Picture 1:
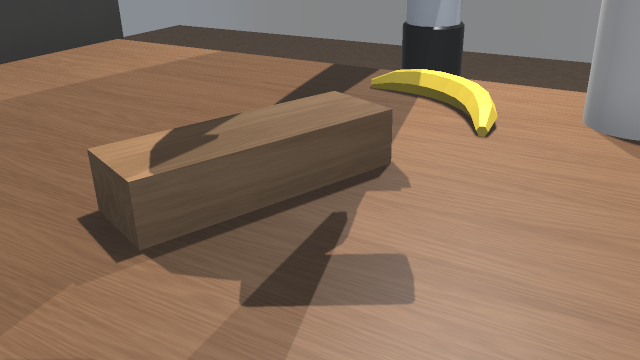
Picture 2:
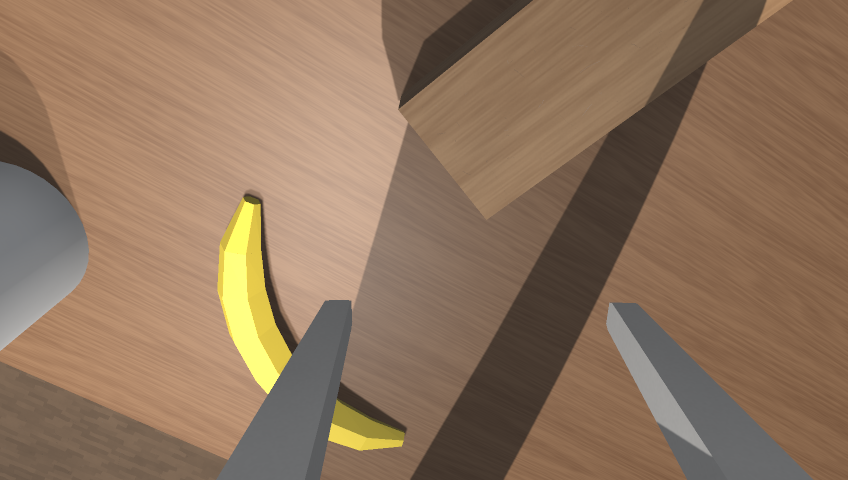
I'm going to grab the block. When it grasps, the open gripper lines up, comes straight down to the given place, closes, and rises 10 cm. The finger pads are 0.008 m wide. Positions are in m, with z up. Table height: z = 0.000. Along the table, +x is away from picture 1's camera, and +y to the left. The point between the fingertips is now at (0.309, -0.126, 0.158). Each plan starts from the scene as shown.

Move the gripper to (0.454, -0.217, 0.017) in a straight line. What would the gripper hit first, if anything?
Nothing

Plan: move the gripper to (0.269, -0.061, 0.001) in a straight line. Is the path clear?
No.

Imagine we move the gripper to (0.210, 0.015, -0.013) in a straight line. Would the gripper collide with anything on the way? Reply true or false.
true
